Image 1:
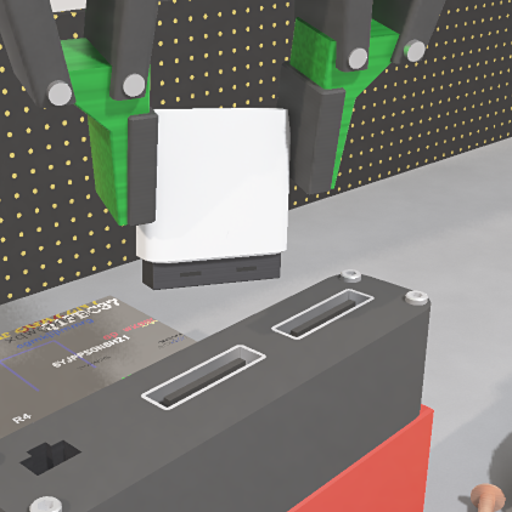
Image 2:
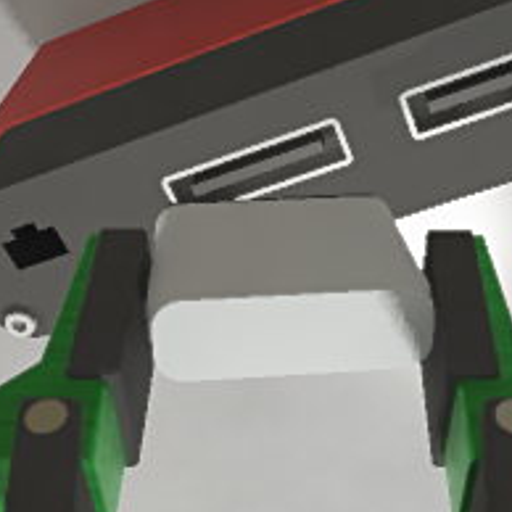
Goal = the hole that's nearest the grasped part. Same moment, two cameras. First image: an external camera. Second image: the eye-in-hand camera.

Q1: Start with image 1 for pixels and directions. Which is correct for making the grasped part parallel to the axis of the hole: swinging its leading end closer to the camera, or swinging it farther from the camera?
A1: Farther
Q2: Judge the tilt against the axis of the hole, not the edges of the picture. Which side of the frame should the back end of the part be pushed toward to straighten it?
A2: Left
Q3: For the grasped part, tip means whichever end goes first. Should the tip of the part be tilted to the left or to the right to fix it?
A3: The tip should be tilted to the right.
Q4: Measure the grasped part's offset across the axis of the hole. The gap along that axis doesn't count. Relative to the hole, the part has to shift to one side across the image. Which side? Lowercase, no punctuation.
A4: left
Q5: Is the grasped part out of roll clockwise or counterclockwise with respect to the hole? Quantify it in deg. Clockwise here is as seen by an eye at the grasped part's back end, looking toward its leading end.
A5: Clockwise, 21°
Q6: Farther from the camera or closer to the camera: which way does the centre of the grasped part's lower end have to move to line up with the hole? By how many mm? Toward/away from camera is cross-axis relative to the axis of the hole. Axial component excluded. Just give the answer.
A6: Closer, 4.5 mm
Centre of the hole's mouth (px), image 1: (205, 375)
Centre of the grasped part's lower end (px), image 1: (212, 280)
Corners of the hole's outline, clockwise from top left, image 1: (144, 395), (240, 346), (262, 356), (167, 408)
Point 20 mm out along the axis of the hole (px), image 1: (204, 304)
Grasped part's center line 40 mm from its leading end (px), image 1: (214, 114)
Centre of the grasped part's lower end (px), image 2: (271, 218)
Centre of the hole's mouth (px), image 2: (256, 170)
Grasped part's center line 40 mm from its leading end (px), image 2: (294, 331)
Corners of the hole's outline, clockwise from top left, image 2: (166, 182), (332, 123), (347, 159), (184, 216)
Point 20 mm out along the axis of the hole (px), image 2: (251, 223)
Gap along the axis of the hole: 24.1 mm
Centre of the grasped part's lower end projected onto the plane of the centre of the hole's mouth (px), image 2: (275, 155)
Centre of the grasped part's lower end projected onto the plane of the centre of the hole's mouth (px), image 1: (213, 366)
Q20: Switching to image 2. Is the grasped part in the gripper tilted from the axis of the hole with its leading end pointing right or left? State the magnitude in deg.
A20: Left, 5°
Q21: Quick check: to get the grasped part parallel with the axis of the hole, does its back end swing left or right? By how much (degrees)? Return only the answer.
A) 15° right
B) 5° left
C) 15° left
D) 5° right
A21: B
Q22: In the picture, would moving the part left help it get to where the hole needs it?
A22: Yes
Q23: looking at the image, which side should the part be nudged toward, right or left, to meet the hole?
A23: left
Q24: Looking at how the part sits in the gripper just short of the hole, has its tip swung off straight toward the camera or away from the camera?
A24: Its tip has swung 9° away from the camera.
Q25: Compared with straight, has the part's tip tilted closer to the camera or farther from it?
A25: Farther from the camera.
